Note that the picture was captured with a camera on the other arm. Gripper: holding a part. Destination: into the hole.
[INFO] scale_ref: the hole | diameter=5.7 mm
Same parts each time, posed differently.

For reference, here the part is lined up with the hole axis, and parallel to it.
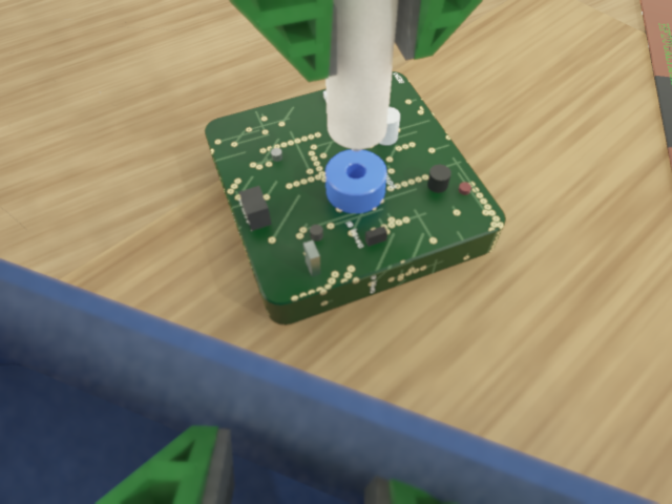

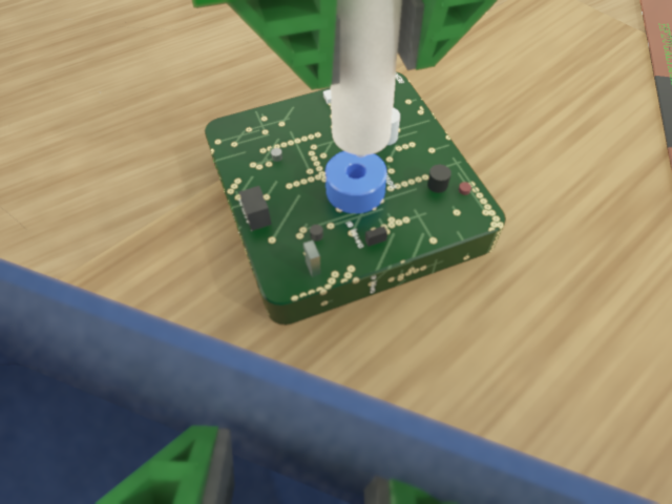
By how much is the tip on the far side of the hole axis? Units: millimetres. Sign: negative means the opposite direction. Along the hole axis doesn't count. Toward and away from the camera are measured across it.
0.3
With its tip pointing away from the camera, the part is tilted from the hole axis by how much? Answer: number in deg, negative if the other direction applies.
0.2
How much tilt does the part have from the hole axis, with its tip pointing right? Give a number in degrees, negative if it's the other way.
0.6
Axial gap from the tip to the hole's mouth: 6.6 mm

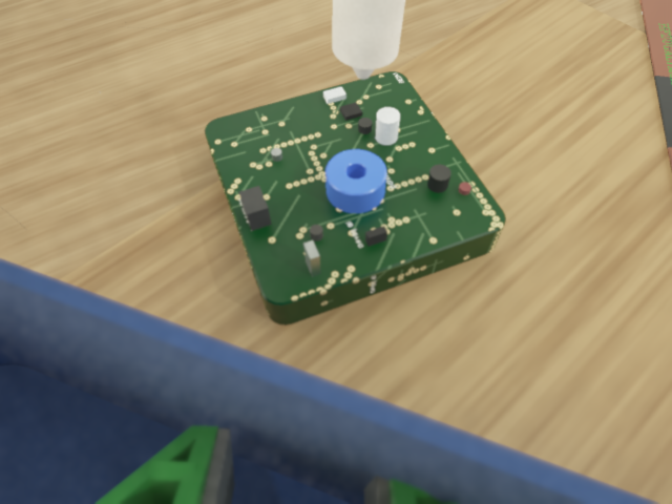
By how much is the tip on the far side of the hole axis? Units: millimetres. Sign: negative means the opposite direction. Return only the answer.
3.7
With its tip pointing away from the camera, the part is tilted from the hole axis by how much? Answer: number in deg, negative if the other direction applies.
-0.5
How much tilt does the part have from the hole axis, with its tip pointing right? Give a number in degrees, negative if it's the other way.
-2.0
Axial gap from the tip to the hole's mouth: 29.2 mm
